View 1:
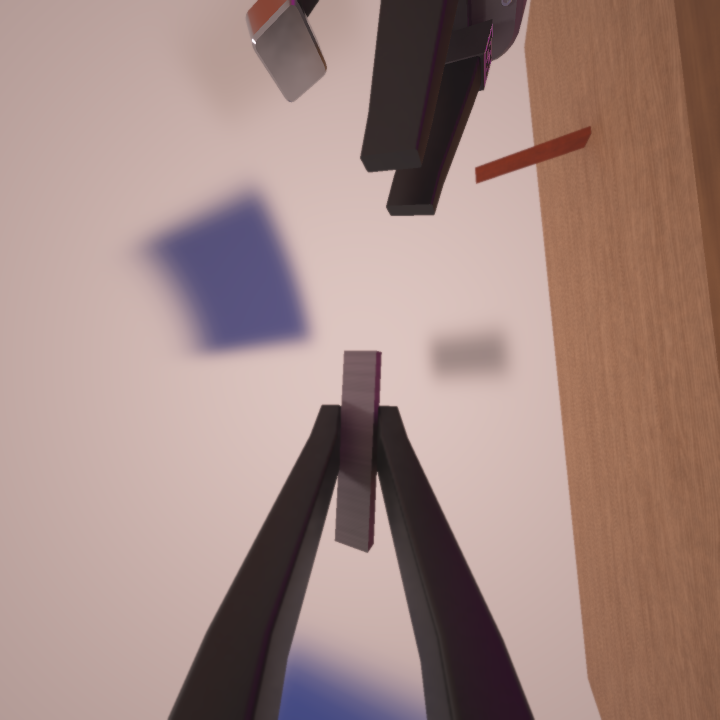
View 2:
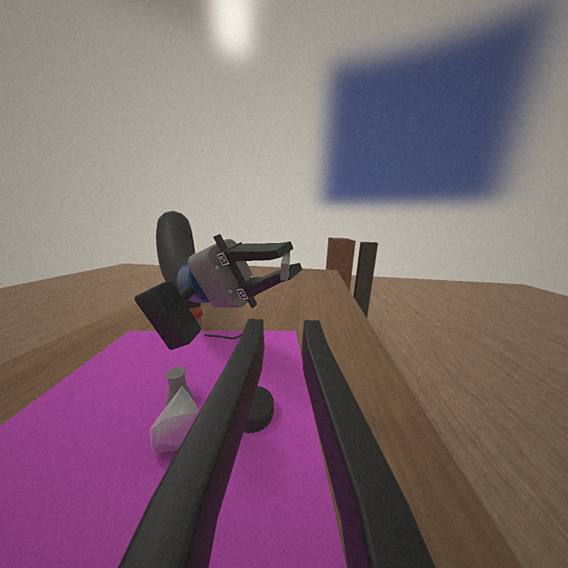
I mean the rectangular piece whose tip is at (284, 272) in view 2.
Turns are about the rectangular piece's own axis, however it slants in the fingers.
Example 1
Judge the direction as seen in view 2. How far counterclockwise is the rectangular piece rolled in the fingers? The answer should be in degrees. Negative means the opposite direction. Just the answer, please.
-25
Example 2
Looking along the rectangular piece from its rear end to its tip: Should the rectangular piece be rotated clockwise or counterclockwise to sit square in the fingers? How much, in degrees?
clockwise, 25°
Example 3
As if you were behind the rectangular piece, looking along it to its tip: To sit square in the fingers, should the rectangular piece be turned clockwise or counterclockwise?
clockwise
